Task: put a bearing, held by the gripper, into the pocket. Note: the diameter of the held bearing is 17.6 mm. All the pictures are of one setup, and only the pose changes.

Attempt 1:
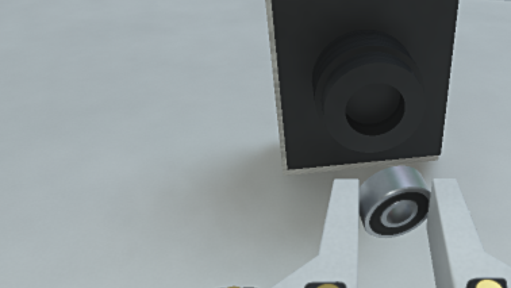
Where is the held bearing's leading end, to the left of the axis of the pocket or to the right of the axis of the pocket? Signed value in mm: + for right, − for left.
-4

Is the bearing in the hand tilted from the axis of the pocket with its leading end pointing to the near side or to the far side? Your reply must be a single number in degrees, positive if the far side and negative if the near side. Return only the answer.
-10.1

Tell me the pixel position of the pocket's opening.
(375, 110)

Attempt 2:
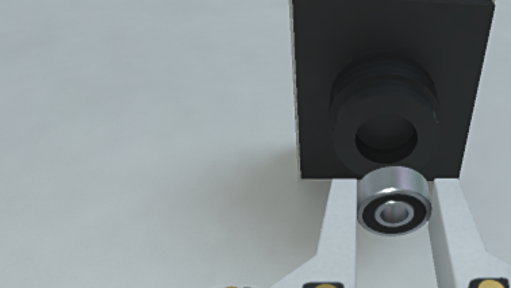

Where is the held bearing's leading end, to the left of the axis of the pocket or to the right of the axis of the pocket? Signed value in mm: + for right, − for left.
0

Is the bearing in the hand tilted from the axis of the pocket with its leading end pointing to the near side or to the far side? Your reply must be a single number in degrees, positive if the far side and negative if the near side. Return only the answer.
-5.5

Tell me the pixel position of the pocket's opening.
(386, 139)

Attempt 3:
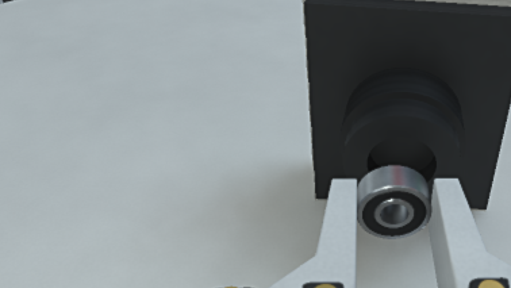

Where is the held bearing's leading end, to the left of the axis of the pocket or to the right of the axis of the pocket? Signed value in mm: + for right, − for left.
-2

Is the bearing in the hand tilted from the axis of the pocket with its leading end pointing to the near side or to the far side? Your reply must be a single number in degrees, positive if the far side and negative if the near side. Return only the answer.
-0.5

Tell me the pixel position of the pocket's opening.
(401, 164)

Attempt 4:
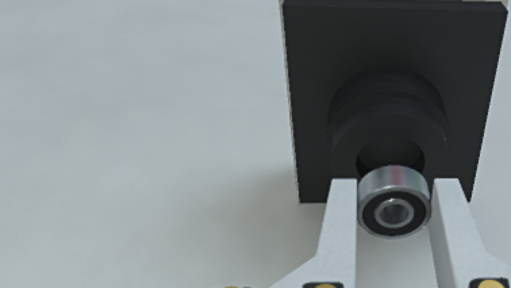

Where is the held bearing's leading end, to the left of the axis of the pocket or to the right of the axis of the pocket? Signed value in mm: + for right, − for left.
0

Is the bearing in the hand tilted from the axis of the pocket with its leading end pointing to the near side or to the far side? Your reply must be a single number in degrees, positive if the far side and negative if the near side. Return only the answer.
0.0

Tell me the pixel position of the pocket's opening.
(390, 163)

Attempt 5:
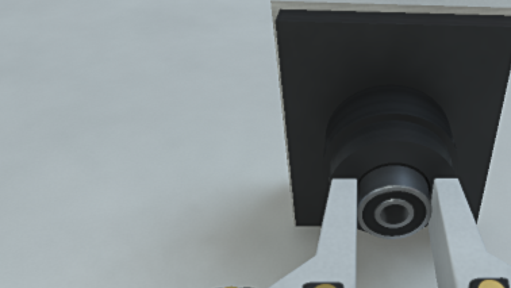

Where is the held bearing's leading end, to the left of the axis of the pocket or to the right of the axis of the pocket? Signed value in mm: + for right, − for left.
0

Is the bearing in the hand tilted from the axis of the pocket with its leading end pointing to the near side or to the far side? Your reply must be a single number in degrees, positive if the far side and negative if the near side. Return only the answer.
0.1

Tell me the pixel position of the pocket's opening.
(392, 191)

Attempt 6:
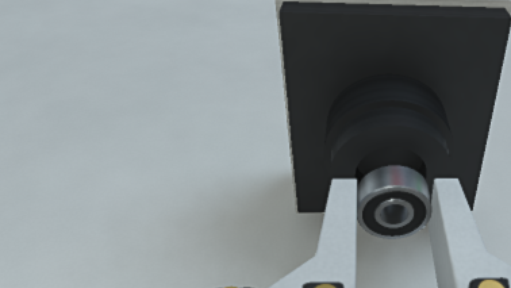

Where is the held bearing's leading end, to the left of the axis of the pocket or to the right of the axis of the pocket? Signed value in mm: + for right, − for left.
0

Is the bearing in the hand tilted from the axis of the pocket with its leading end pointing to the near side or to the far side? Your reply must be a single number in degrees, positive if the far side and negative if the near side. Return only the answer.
0.0

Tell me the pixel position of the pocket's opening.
(391, 175)

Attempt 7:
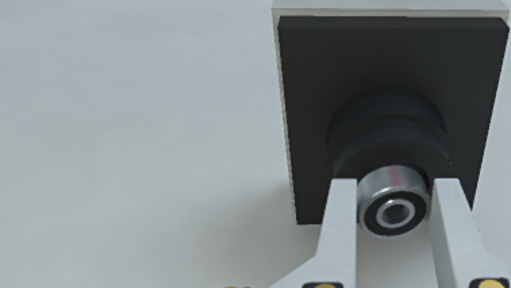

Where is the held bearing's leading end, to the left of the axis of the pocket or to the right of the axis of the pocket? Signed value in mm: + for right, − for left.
-1

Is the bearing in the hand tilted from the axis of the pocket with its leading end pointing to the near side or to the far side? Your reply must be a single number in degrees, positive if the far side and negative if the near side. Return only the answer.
-1.5

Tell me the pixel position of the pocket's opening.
(394, 187)

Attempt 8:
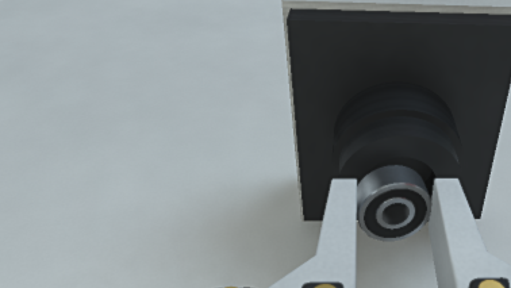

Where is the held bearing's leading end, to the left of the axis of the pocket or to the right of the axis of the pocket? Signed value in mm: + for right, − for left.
-3

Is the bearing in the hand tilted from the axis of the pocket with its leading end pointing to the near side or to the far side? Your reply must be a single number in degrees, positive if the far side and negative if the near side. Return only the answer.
3.8

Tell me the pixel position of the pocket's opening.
(400, 185)
